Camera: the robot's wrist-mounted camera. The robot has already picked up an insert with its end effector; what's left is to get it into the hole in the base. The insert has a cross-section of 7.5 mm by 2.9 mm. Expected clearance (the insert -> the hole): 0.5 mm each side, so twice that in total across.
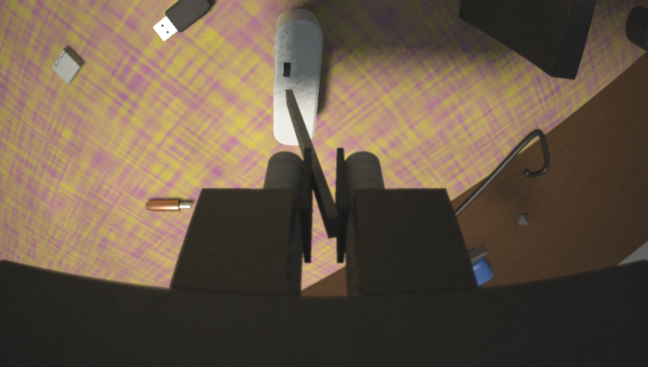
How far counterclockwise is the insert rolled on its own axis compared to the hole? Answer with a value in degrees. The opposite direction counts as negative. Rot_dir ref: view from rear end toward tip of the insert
5
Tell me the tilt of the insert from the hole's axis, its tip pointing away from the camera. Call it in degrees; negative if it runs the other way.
2
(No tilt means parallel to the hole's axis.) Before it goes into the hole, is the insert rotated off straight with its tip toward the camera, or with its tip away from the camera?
It's rotated with its tip away from the camera.
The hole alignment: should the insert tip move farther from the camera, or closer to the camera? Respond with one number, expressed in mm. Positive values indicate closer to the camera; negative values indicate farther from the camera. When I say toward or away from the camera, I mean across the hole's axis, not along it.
-1
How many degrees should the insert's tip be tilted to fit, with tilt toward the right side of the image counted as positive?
7°
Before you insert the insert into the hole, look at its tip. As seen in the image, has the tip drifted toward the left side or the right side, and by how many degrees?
The left side, 7 degrees
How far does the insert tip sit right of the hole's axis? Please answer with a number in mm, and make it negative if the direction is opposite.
1
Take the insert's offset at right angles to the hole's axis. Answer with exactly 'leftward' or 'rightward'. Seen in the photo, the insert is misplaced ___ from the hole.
rightward
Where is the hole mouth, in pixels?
x=287, y=69
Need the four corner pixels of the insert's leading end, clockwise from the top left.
x=285, y=89, x=292, y=88, x=293, y=104, x=286, y=105
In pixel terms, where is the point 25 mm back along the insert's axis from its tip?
x=298, y=124
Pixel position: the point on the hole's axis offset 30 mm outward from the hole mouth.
x=287, y=93
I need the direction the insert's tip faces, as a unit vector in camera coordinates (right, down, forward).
[-0.22, -0.62, 0.76]
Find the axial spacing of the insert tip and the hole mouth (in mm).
37
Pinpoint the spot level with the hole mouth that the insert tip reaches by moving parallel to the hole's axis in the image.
x=288, y=67
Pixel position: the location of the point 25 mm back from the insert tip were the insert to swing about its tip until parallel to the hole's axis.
x=290, y=126
